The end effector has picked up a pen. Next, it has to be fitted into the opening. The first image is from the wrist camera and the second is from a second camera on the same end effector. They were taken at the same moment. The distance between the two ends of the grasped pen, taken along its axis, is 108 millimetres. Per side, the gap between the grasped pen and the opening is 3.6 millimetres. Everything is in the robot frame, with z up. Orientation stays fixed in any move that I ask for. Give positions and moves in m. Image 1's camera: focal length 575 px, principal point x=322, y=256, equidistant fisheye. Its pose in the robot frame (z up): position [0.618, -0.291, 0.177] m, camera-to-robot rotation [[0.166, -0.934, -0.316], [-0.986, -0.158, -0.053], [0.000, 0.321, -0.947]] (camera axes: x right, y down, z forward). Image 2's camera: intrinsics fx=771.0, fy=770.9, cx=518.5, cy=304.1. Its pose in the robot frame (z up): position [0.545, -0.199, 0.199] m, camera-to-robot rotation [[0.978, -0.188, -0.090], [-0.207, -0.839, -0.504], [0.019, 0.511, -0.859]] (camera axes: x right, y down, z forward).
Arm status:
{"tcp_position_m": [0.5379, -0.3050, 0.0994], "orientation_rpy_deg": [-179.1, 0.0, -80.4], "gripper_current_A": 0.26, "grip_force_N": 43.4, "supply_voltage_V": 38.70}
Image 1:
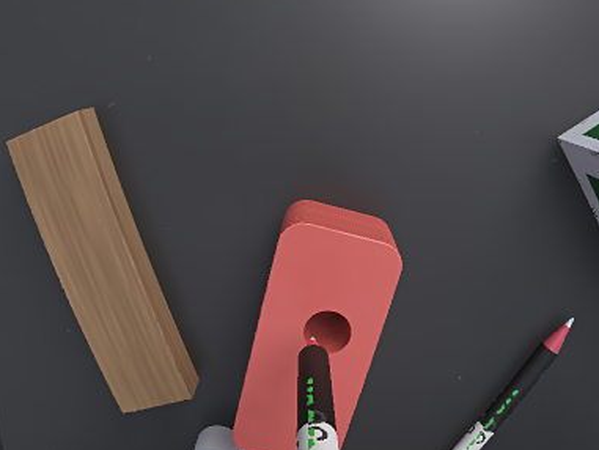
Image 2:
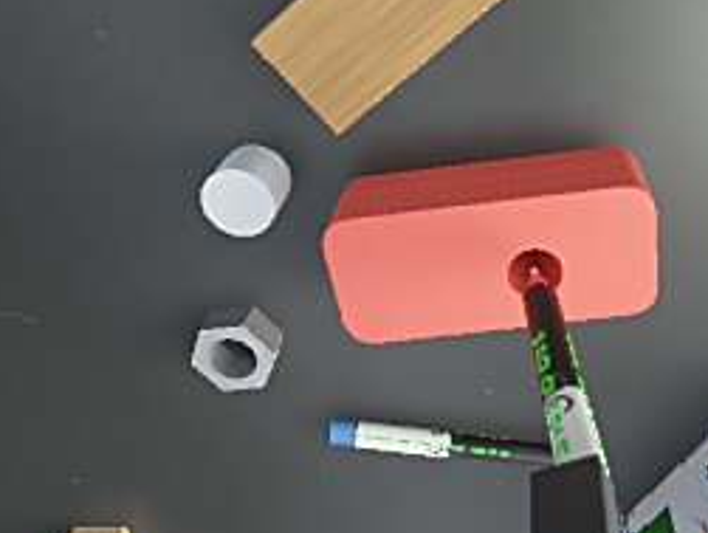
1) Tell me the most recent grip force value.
43.4 N
